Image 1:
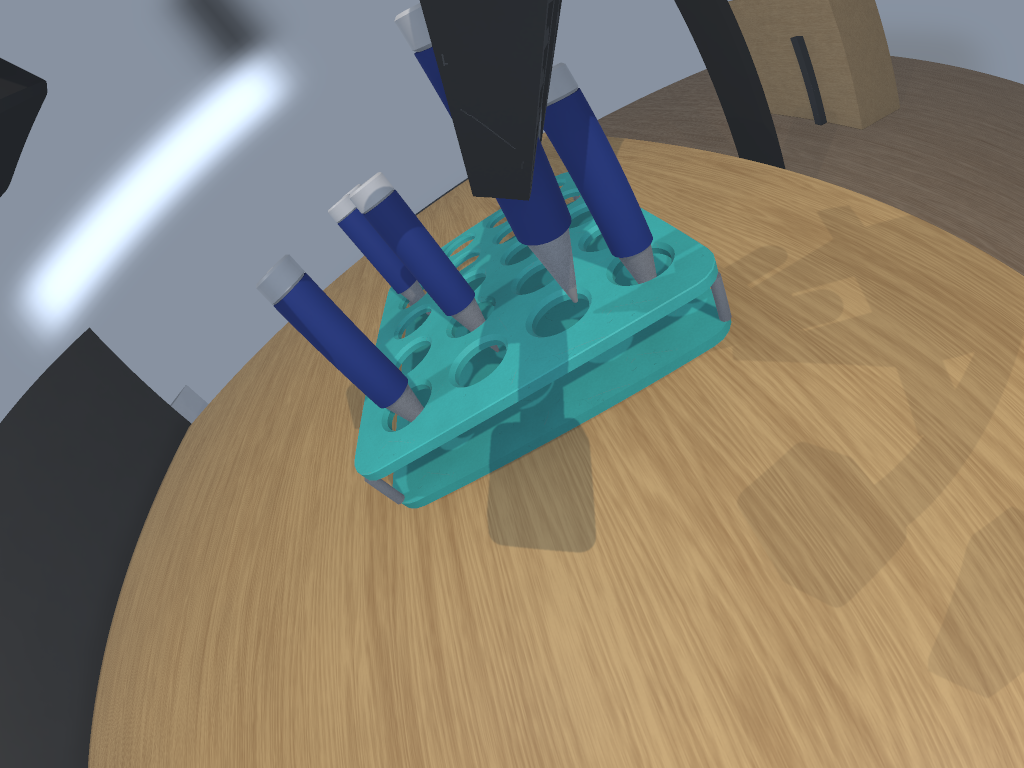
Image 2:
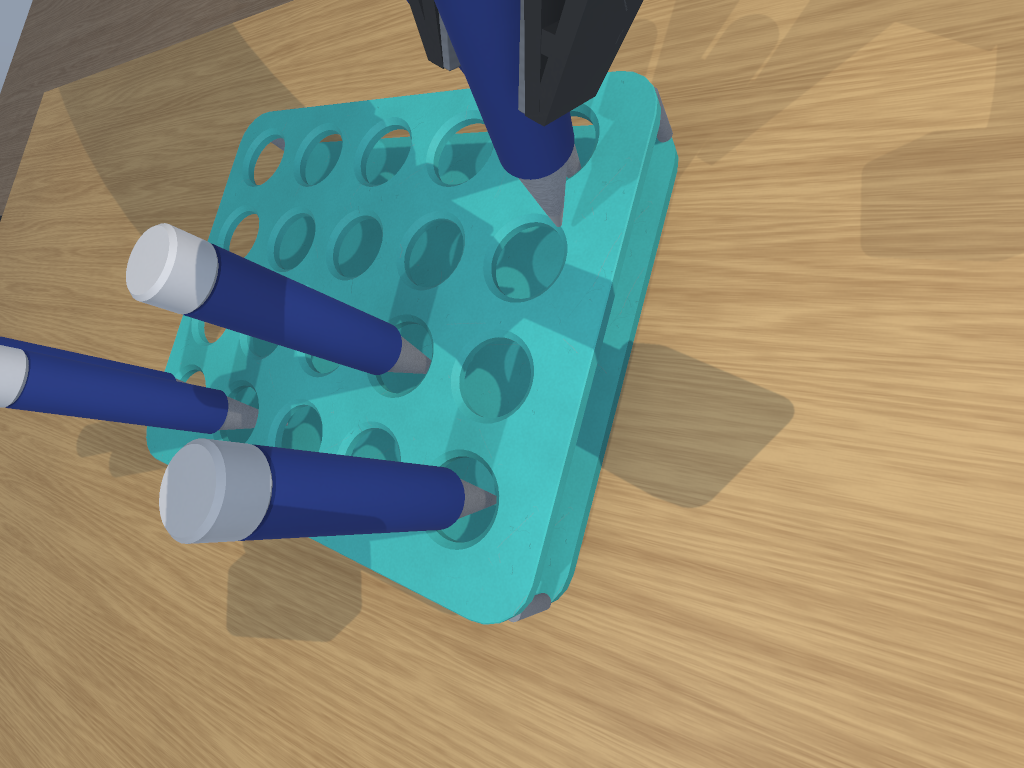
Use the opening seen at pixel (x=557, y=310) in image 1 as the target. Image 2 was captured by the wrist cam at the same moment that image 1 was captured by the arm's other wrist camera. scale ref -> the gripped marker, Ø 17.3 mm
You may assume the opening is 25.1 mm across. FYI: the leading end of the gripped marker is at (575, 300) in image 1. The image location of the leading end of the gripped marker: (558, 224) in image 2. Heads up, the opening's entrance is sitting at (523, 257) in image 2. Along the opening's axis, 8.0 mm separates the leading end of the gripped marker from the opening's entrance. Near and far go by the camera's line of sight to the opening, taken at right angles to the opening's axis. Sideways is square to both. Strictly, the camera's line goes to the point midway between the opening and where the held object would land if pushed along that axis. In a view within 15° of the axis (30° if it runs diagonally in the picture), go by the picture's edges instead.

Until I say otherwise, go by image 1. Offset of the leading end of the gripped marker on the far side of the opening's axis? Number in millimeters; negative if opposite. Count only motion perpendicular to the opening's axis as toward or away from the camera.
-14
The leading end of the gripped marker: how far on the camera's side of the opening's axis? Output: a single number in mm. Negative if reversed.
14
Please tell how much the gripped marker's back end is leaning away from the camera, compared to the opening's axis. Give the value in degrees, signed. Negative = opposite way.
-14
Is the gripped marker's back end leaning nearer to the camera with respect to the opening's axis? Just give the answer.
yes
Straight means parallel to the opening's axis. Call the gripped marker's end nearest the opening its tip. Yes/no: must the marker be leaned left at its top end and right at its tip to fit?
yes
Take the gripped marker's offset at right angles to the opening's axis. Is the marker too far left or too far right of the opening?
right
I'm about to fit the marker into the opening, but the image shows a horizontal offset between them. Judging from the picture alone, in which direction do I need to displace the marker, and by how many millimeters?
Left, 7 mm.
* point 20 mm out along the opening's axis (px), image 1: (532, 271)
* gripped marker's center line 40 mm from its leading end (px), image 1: (535, 209)
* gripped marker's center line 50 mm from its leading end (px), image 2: (519, 89)
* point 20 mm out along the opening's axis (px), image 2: (490, 227)
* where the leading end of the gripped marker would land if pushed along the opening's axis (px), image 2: (569, 236)
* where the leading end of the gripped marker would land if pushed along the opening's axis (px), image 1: (585, 317)
